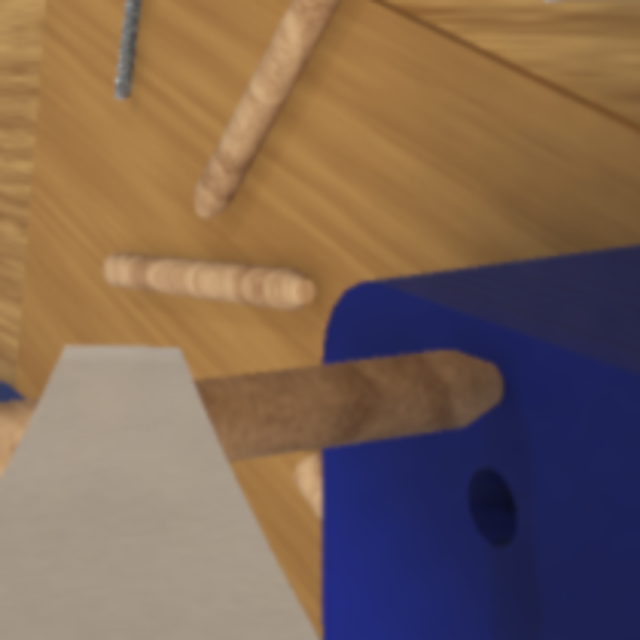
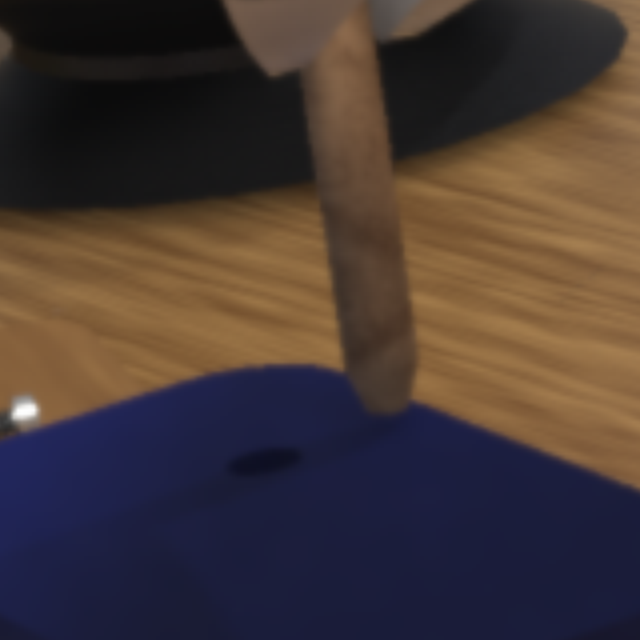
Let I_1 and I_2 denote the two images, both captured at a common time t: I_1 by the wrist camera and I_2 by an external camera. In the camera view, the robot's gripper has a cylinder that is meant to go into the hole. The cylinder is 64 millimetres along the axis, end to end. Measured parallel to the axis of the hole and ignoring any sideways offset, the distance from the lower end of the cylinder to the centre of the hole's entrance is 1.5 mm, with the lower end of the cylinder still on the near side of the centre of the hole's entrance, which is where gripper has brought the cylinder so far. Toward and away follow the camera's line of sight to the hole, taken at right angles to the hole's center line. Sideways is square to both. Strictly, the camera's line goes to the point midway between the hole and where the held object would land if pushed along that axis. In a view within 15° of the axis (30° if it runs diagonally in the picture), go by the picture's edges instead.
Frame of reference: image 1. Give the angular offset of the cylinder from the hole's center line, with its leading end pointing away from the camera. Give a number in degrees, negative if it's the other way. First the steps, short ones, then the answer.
If it were straight, the cylinder would be seen about 53° from end-on
It's seen about 52° from end-on
Its rear end leans 53 - 52 = 1° closer to the camera, so its leading end points farther from the camera
So: 1

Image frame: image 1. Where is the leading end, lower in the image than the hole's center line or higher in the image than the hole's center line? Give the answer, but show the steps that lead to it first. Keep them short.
Leading end at (489, 383), hole at (492, 507)
Gap along the axis ≈ 1.5 mm
Pushed straight in, it lands at (504, 381)
Its miss has a component of 121.1 px up in the image
Scale that way ≈ 12.85 px/mm
Offset = 121.1 / 12.85 = 9.4 mm
So: higher

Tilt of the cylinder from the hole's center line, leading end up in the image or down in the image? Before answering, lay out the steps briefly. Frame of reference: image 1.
Leading end at (489, 383)
20 mm back along its center line: (277, 412)
If it were straight, that would be at (276, 421)
The difference has a component of 9.2 px up in the image
At about 13.85 px/mm, that's 9.2 / 13.85 = 0.7 mm
Its rear end leans asin(0.7 / 20) = 2° that way, so its leading end points down in the image
So: down

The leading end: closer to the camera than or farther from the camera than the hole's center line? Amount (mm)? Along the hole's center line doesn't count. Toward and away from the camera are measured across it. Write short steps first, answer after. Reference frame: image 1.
Image 1: leading end at (489, 383), hole at (492, 507)
Image 2: leading end at (388, 408), hole at (264, 461)
Let g be the gap along the axis, d the offset away from image 1's camera, and s the offset downward in image 1
s ≈ -9.4 mm
In image 1 it looks -2.4 mm out along the axis: 0.81 g + 0.58 d + 0.02 s = -2.4
In image 2 it looks 10.5 mm across the axis (right is positive): -0.74 d - 0.67 s = 10.5
Solving: g = 1.3 mm, d = -5.7 mm
So: closer, 5.7 mm
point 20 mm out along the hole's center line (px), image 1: (283, 553)
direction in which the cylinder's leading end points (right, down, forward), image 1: [0.89, 0.01, 0.46]
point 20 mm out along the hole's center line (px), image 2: (218, 221)
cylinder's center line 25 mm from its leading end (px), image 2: (344, 104)
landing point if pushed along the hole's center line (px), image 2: (391, 425)
